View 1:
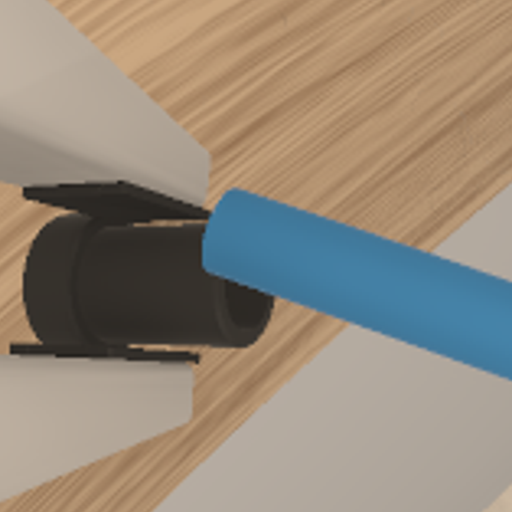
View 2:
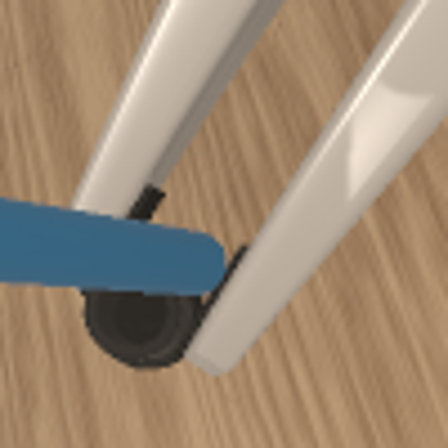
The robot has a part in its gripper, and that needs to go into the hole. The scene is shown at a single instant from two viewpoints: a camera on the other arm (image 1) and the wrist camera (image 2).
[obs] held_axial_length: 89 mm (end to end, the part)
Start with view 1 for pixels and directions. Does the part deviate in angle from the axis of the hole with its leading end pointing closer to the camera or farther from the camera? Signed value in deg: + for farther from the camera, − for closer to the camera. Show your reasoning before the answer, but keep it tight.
If it were straight, the part would be seen about 59° from end-on
It's seen about 68° from end-on
Its tail end leans 68 - 59 = 9° farther from the camera, so its leading end points closer to the camera
Final answer: -9
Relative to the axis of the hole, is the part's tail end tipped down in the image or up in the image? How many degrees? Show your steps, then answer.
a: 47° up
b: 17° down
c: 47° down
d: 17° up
Leading end at (223, 230)
20 mm back along its center line: (428, 301)
If it were straight, that would be at (431, 229)
The difference has a component of 72.1 px down in the image
At about 11.94 px/mm, that's 72.1 / 11.94 = 6.0 mm
Its tail end leans asin(6.0 / 20) = 17° that way, so its leading end points up in the image
Final answer: b
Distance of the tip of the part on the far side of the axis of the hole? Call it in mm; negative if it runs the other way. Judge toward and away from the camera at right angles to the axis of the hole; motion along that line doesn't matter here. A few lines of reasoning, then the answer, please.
Leading end at (223, 230), hole at (248, 285)
Gap along the axis ≈ 2.3 mm
Pushed straight in, it lands at (202, 230)
Its miss has a component of 47.3 px closer to the camera
Scale that way ≈ 5.39 px/mm
Offset = 47.3 / 5.39 = 8.8 mm
Final answer: -8.8
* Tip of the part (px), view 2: (197, 263)
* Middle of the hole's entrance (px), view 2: (131, 310)
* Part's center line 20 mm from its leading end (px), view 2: (122, 254)
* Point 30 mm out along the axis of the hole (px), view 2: (94, 303)
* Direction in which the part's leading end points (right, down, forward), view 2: [0.29, -0.04, 0.96]
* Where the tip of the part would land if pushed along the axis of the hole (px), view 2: (198, 264)
